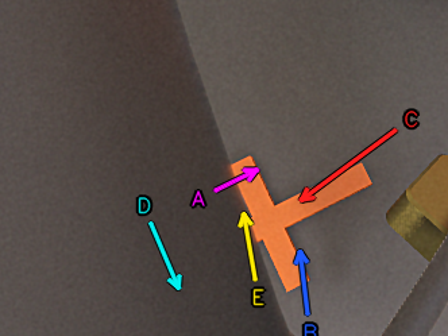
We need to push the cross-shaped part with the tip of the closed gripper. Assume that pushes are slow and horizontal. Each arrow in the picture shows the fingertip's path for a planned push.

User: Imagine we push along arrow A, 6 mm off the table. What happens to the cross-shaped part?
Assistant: It slides, and turns clockwise by about 20° (seen from above).

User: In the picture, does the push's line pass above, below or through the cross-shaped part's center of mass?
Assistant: Above it

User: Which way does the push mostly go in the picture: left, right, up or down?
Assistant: right
